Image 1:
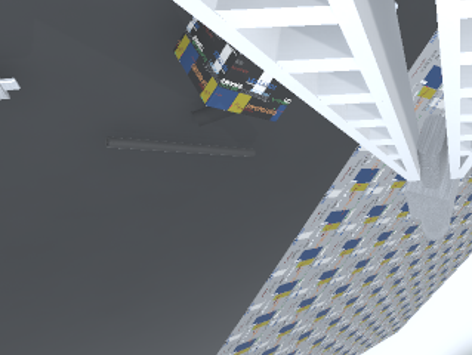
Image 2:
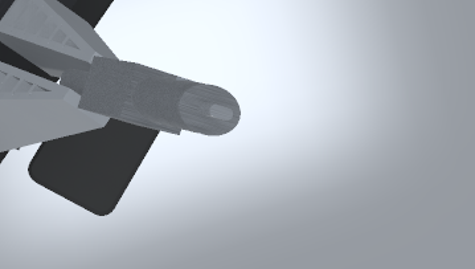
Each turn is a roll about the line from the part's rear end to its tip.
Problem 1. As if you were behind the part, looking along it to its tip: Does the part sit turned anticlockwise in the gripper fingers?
no
